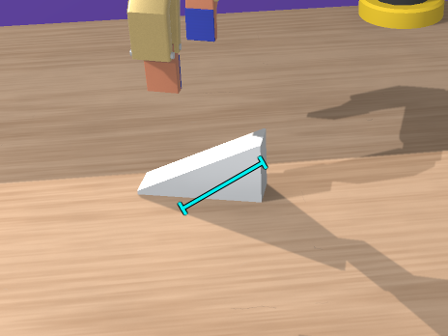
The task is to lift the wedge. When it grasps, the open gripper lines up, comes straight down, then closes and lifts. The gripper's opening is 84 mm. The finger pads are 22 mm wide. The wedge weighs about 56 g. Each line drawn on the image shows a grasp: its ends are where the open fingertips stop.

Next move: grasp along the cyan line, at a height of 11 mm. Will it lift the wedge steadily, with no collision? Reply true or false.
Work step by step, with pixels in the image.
Open fingertips: (182, 208) and (262, 162)
Way in: clear.
The fingers overlap it by 36 mm from their tips.
Width at the pads: 40 mm
Once gripped, the pads press on it head-on.
Weight: about 56 g
Center of mass: (219, 171), 13 mm horizontally from the middle of where it's gripped
The pads can hold that.
Answer: true
